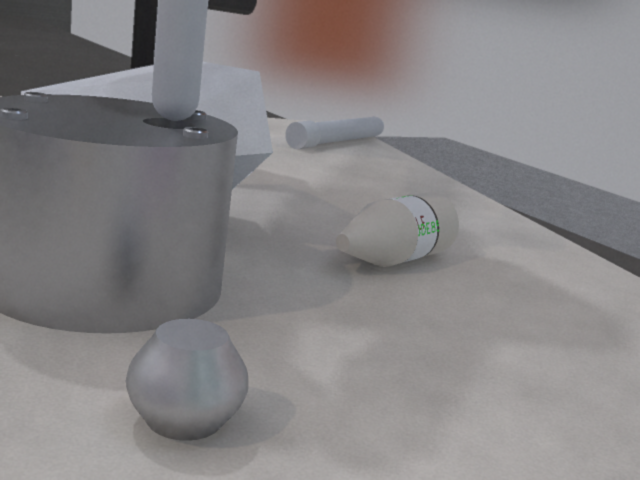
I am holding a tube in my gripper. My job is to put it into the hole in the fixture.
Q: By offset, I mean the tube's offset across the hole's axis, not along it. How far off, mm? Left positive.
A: -1.1 mm

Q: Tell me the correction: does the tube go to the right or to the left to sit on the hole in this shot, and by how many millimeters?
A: To the left, 1.1 millimeters

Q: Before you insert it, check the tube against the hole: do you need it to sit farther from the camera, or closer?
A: Closer

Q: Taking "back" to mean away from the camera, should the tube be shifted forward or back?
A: forward
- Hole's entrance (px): (169, 123)
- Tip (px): (173, 119)
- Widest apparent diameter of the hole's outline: 53 px
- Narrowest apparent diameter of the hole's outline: 10 px
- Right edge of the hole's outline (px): (195, 126)
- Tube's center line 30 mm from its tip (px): (182, 5)
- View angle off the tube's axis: 80°
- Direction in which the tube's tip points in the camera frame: [-0.14, 0.94, 0.30]
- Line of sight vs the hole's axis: 80°
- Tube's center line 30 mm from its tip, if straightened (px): (182, 5)
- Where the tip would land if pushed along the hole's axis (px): (173, 120)
